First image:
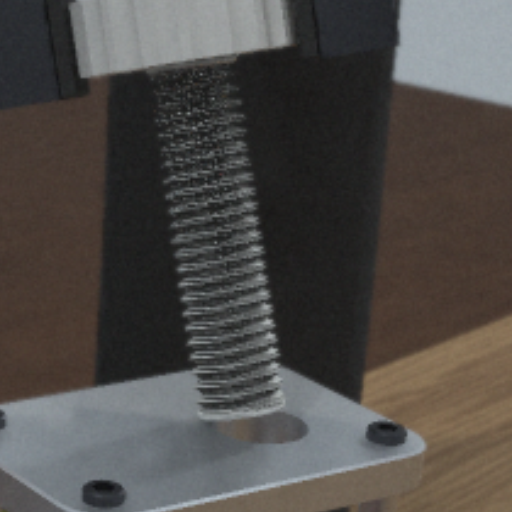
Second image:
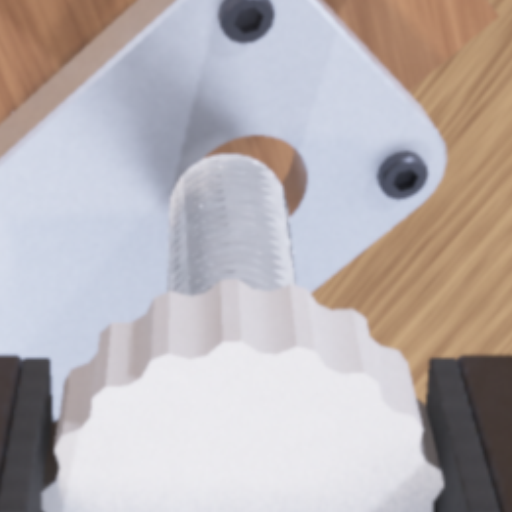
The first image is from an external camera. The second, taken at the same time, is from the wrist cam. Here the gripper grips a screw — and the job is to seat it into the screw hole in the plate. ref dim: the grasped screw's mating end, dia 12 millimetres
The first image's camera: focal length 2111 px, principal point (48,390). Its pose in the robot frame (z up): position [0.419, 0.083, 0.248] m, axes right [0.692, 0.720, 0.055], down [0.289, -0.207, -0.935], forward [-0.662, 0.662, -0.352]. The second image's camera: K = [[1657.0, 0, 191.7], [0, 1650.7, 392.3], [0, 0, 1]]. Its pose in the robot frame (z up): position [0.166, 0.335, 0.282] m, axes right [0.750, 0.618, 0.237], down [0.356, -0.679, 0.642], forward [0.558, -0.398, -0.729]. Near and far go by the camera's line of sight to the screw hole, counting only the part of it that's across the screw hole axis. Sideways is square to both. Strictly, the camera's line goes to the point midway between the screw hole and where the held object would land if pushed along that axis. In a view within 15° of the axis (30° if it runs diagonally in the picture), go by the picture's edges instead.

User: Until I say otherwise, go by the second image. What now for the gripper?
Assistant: Tilt the screw's tail end 8° right and 16° away from the camera, pivoting on its tip. Shift the screw 0.25 cm right. Then guide it straight in.

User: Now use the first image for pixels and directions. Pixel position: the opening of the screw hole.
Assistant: (260,425)

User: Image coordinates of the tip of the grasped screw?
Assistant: (242,412)

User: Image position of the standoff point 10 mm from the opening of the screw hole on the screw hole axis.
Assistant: (267,353)

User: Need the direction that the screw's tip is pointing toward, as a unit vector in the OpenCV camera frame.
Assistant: [0.16, 0.98, 0.13]

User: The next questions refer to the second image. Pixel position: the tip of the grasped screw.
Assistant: (228,206)

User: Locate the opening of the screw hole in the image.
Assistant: (247,189)

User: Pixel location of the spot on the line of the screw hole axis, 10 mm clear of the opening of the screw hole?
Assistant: (274,246)

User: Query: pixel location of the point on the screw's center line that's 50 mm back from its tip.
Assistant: (240,478)

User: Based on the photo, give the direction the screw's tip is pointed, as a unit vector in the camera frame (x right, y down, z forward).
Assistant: [0.00, -0.50, 0.87]

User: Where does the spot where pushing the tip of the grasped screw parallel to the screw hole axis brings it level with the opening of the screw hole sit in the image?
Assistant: (223,196)

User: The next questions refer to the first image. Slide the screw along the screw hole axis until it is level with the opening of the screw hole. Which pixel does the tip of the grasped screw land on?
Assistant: (241,424)
